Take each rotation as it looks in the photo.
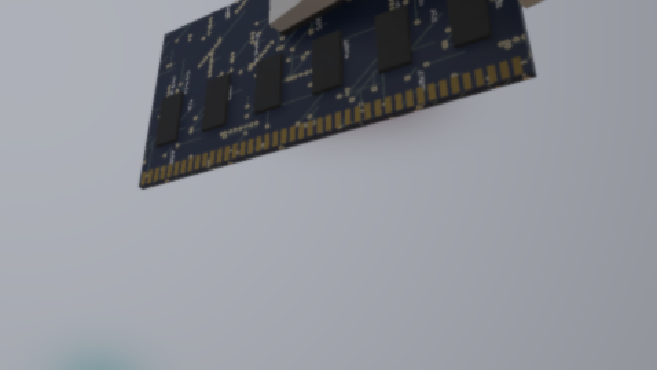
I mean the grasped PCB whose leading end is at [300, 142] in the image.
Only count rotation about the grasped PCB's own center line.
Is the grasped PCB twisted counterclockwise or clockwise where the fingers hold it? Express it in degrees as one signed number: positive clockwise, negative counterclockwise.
9

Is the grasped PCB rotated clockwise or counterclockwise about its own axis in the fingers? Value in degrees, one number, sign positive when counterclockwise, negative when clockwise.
-9
